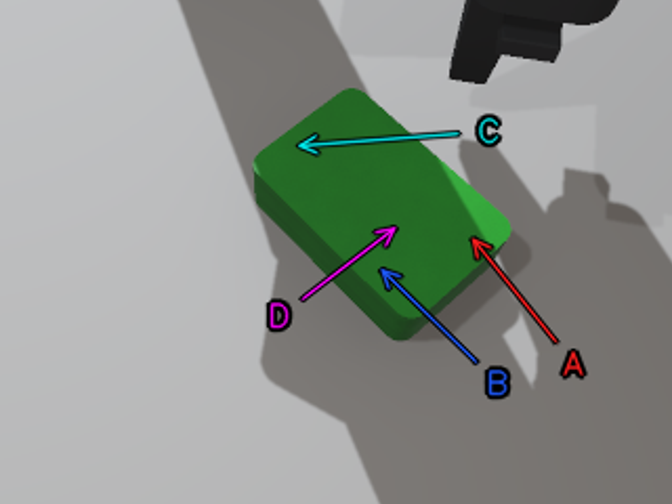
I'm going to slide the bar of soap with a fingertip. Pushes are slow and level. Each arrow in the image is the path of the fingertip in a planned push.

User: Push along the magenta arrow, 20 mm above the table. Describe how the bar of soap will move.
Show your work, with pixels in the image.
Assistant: The push goes from (302, 299) to (394, 228).
In the image, it goes mostly right.
The center of mass is at (375, 211). Projected to the push's height, it's at (378, 200).
The push's line passes below the center of mass.
Pushing right, below the center of mass, turns it counterclockwise.
Answer: It slides, and turns counterclockwise by about 25° (seen from above).
